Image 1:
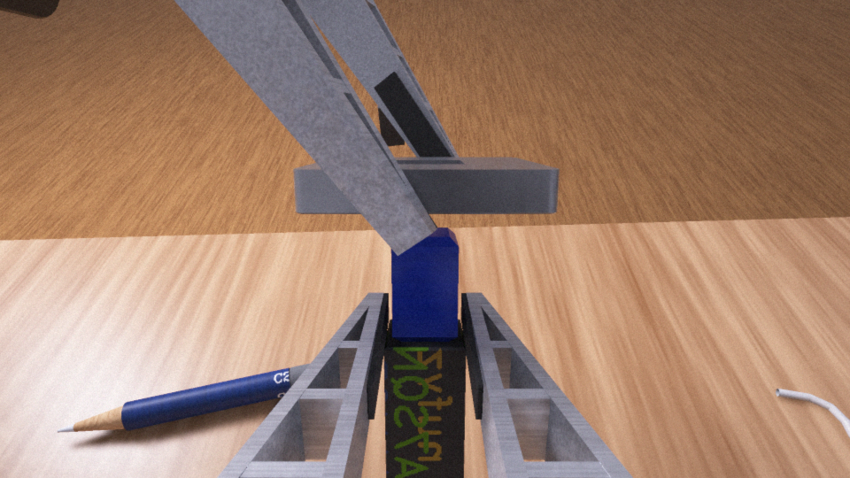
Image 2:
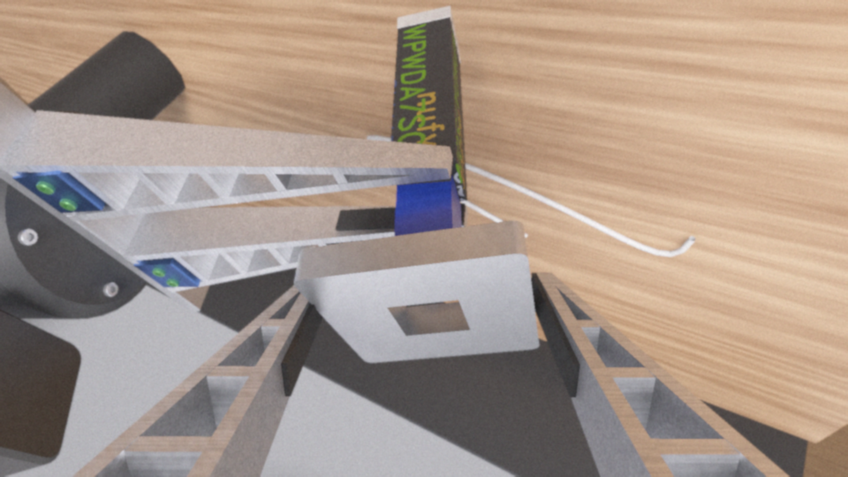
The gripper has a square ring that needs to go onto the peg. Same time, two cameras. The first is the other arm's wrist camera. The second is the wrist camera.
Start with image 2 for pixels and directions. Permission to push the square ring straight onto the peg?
Yes. It's lined up and straight, so guide it straight on.

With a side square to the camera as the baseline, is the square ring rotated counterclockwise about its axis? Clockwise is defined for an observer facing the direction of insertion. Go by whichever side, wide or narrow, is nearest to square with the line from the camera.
yes

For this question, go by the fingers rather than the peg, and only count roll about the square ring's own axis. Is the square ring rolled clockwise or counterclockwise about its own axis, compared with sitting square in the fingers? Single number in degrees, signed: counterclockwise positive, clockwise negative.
13
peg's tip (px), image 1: [424, 231]
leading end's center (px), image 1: [426, 197]
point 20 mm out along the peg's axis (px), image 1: [424, 148]
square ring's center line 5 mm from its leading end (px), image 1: [426, 176]
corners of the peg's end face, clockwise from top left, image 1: [402, 227], [447, 227], [449, 236], [400, 236]
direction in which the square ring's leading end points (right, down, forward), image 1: [0.00, 0.98, 0.21]
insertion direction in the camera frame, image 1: [0.00, 0.98, 0.21]
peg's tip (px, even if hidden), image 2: [429, 261]
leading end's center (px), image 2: [430, 289]
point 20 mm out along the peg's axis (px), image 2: [429, 330]
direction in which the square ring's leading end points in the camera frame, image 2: [0.00, -0.82, 0.57]
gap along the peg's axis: 8.3 mm
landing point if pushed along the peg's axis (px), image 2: [430, 261]
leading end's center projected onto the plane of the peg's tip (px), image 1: [426, 231]
